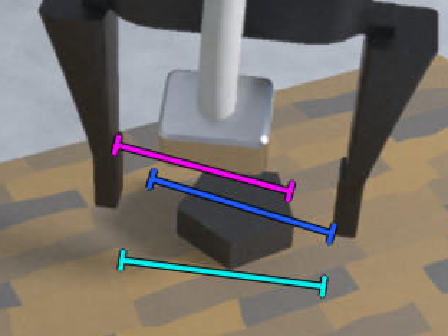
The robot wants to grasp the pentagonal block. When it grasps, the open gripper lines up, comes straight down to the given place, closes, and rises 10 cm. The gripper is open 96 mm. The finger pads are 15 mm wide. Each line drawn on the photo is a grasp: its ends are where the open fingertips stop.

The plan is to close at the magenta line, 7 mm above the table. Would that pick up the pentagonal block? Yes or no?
No
